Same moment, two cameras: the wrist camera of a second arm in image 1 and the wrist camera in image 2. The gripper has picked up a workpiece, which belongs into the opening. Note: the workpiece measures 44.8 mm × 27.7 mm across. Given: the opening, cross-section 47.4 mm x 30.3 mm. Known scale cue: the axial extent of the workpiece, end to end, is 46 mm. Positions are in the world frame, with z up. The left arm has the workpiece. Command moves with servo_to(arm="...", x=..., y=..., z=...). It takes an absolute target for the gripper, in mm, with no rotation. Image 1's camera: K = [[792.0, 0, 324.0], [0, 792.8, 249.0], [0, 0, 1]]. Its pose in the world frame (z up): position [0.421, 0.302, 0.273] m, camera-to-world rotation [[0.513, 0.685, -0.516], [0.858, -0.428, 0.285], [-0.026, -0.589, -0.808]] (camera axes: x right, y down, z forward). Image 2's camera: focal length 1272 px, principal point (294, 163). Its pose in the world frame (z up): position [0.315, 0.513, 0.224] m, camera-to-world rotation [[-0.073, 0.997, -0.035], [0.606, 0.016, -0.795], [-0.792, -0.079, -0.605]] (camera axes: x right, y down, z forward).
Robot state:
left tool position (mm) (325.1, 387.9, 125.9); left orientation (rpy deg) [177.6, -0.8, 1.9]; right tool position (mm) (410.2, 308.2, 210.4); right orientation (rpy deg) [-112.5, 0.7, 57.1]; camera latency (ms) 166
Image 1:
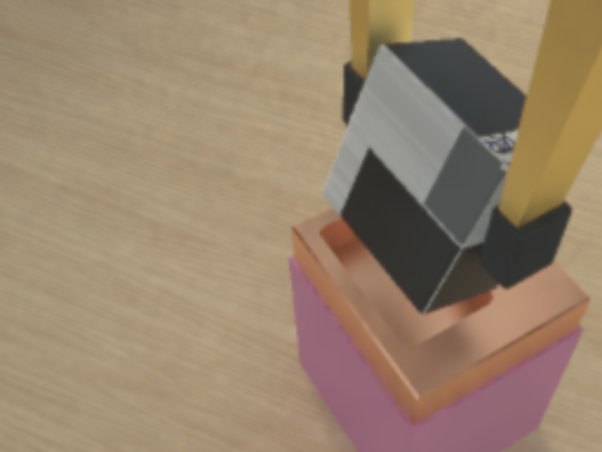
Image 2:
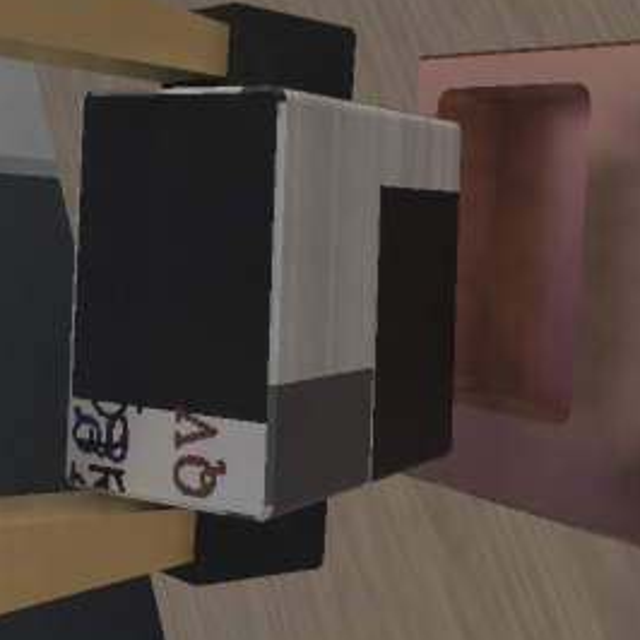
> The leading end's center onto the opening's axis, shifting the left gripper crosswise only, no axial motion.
servo_to(arm="left", x=319.0, y=392.4, z=125.9)
